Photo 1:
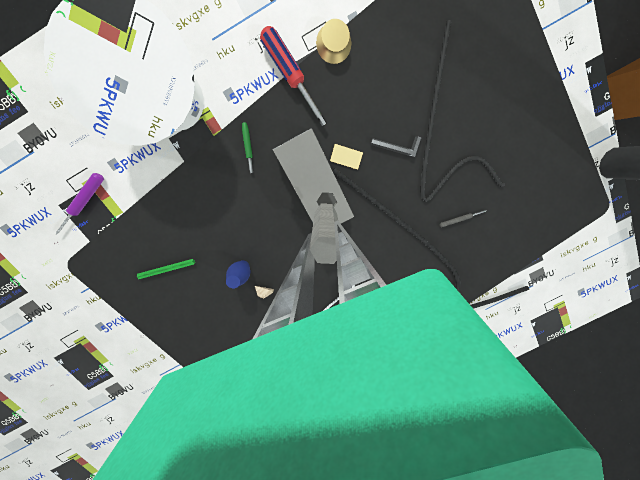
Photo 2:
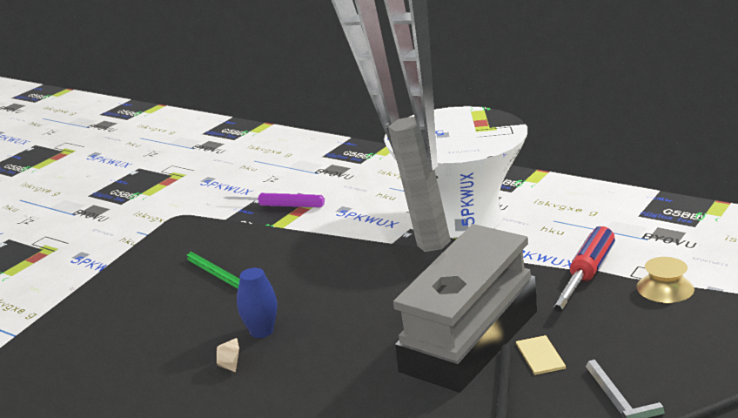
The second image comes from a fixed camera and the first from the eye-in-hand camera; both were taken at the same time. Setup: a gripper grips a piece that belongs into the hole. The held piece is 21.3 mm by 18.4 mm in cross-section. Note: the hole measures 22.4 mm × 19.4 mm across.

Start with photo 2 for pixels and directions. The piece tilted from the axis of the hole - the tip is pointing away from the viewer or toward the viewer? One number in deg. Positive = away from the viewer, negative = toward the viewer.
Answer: -4
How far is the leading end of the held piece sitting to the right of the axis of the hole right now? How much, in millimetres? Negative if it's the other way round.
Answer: -6
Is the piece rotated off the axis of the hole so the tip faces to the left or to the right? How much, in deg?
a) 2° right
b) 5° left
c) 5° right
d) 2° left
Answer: c
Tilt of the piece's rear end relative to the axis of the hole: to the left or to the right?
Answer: left
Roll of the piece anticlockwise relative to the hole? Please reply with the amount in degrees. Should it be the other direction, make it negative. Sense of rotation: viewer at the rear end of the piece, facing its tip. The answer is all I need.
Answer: 0
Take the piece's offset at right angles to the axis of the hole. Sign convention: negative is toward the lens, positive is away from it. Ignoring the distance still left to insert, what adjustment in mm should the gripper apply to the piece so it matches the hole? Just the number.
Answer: -2
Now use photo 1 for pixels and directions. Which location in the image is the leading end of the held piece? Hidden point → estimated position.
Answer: (325, 213)
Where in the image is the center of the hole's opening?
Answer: (327, 201)
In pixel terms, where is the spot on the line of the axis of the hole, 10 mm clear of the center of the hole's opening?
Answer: (328, 203)
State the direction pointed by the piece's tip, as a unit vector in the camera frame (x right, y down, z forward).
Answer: [0.00, -0.37, 0.93]
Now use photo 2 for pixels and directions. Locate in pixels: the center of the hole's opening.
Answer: (449, 285)
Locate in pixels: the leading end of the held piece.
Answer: (434, 243)
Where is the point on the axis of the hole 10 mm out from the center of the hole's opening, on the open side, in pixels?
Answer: (447, 272)
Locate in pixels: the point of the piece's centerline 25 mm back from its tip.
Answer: (425, 207)
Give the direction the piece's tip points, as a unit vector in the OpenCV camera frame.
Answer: [0.23, 0.87, 0.43]
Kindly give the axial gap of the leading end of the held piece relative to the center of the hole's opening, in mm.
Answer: 31 mm
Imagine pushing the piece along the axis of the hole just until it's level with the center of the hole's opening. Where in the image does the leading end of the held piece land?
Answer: (439, 284)
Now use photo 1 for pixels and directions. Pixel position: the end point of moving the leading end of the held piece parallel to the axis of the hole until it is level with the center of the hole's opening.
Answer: (322, 206)
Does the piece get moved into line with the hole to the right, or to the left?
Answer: right
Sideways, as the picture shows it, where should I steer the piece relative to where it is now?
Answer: Further right
